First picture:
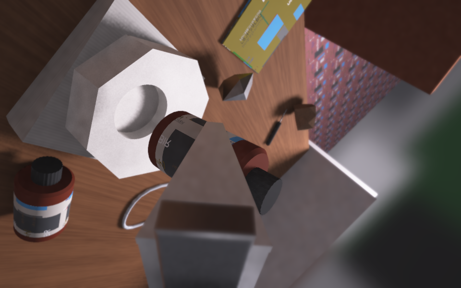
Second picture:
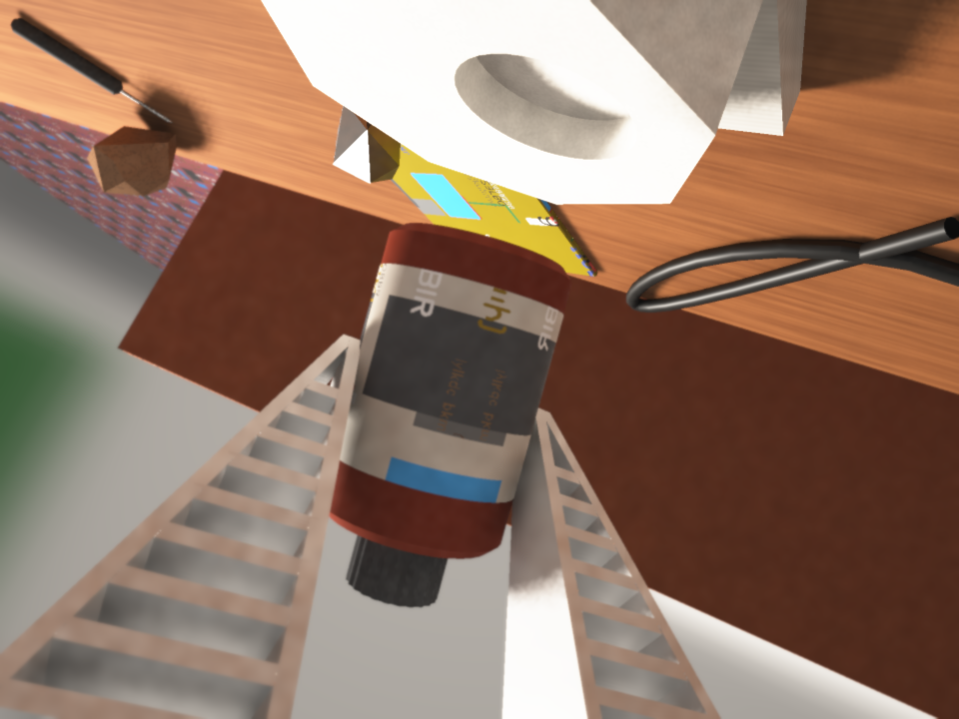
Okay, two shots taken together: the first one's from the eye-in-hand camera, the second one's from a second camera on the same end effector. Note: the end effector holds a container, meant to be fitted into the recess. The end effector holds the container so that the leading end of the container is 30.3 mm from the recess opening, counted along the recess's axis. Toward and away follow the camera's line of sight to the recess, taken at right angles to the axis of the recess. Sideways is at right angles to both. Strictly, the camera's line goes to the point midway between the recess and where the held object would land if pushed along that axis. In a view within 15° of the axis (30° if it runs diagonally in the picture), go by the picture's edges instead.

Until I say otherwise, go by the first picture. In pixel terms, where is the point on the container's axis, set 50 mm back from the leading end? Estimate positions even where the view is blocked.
(241, 179)
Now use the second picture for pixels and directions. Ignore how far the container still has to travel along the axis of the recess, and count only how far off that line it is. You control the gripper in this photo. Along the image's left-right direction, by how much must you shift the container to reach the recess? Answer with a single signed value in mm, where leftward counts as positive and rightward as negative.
-2 mm
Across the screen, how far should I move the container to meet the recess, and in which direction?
2 mm to the right
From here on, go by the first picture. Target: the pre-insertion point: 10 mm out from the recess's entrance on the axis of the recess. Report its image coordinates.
(152, 120)
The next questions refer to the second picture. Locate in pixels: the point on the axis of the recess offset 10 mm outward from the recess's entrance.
(526, 158)
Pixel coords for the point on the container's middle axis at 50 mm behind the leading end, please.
(415, 501)
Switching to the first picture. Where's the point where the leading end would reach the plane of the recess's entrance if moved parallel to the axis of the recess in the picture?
(142, 116)
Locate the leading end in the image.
(172, 139)
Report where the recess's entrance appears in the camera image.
(142, 113)
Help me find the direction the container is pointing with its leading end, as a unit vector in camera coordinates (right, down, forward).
[-0.76, -0.40, 0.51]
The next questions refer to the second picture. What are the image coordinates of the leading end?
(483, 250)
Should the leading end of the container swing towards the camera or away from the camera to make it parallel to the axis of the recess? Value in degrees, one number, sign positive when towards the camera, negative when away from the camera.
-4
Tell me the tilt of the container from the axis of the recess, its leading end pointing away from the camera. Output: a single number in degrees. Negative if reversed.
-4
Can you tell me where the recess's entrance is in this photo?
(543, 112)
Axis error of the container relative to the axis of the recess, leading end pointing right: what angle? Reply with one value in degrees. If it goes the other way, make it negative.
-5
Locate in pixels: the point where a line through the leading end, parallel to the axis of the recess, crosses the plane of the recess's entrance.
(536, 106)
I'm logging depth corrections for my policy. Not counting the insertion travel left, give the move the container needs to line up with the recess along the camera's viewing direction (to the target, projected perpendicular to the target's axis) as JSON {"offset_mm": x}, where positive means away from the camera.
{"offset_mm": 1}
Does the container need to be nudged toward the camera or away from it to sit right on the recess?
Away from it
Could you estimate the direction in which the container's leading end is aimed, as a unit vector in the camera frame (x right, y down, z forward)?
[0.26, -0.96, 0.00]
